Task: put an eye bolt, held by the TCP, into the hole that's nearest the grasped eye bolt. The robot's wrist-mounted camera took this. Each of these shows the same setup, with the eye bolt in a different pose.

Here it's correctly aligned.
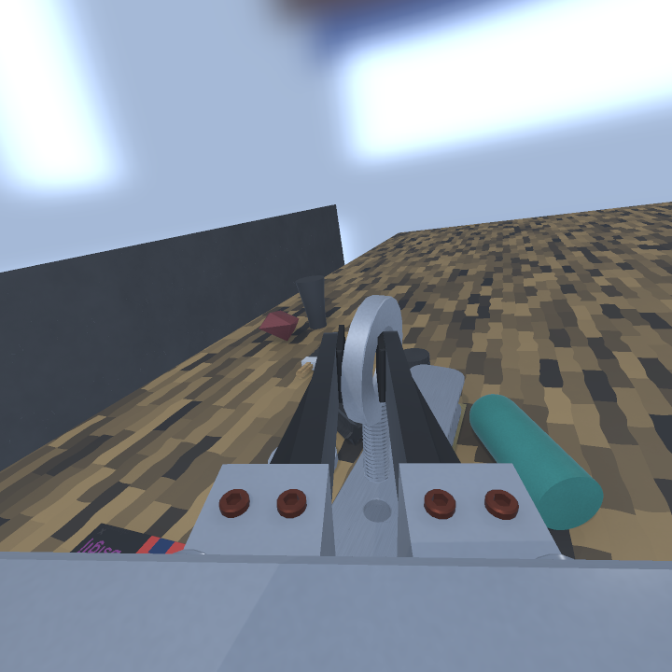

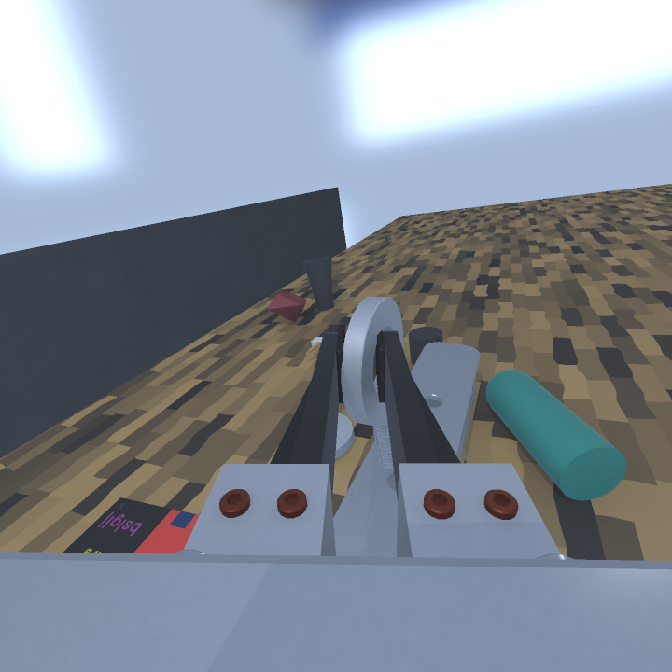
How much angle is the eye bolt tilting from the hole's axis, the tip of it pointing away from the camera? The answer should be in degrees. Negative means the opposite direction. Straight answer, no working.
7
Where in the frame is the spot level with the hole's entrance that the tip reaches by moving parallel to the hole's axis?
x=390, y=476

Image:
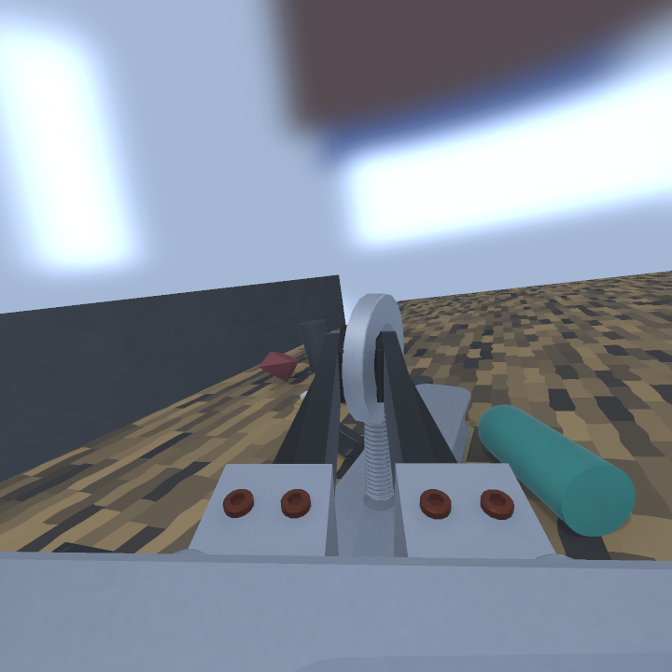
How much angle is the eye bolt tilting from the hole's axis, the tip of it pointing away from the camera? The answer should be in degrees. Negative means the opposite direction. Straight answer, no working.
0
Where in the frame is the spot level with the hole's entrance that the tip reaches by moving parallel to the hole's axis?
x=379, y=499

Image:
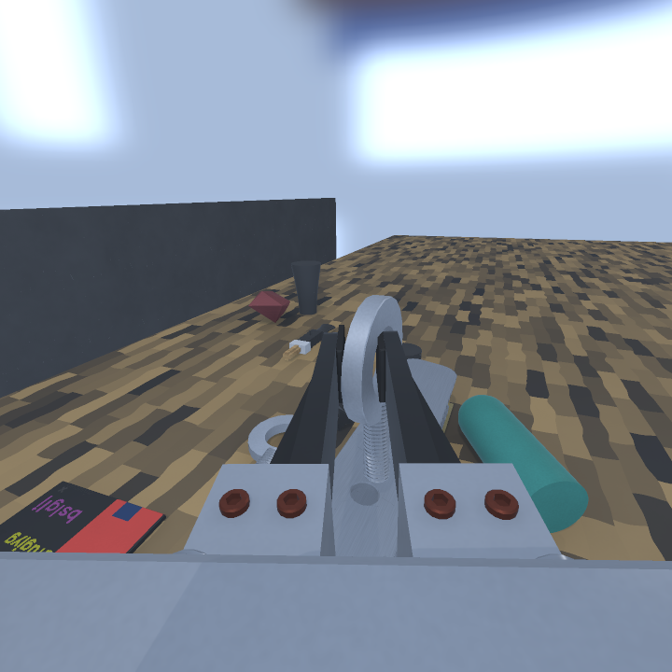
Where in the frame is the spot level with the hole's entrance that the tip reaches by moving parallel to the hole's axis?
x=373, y=490

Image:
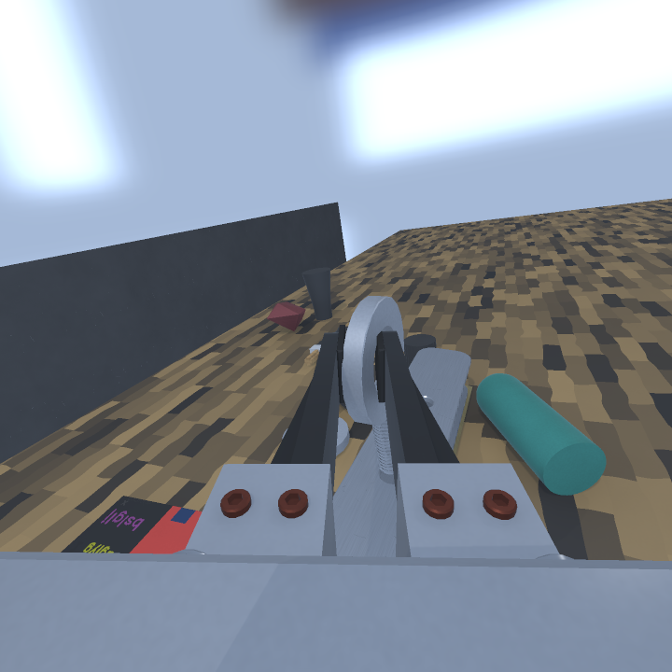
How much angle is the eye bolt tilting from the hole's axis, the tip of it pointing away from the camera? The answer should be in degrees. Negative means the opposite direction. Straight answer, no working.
5
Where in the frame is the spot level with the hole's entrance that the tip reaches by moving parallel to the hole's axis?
x=391, y=488

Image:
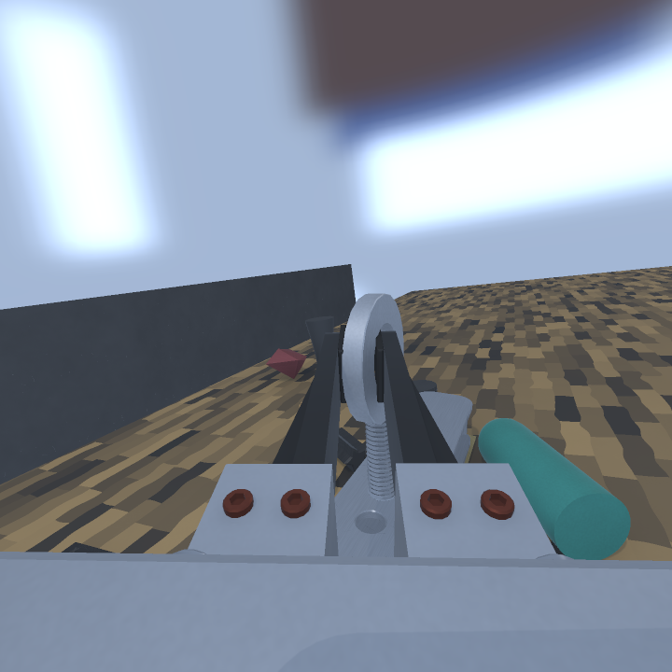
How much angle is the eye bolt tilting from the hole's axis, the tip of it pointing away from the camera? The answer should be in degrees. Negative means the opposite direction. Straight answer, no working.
-3
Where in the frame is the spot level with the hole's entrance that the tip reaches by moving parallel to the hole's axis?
x=382, y=521
